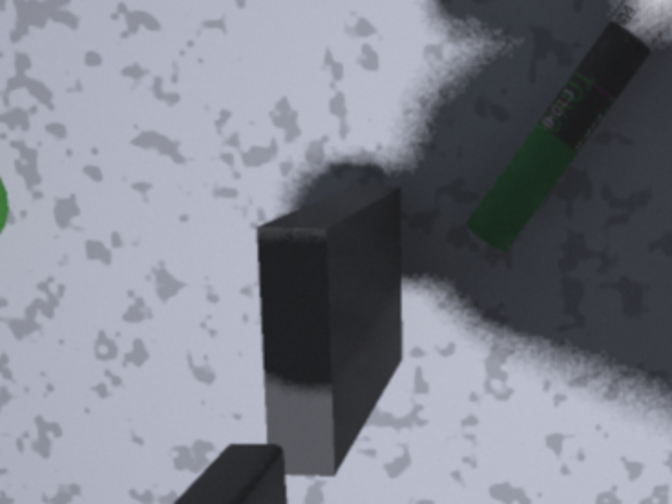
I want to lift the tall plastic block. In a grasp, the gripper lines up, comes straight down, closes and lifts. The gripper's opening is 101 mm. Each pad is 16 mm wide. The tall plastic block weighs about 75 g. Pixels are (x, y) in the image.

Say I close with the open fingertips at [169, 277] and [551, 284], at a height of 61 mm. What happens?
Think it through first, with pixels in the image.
Way in: clear.
The fingers overlap it by 25 mm from their tips.
Width at the pads: 18 mm
Once gripped, the pads press on it head-on.
Weight: about 75 g
Center of mass: [345, 307], 12 mm horizontally from the middle of where it's gripped
The pads can hold that.
Answer: It's held firmly, and lifts cleanly.
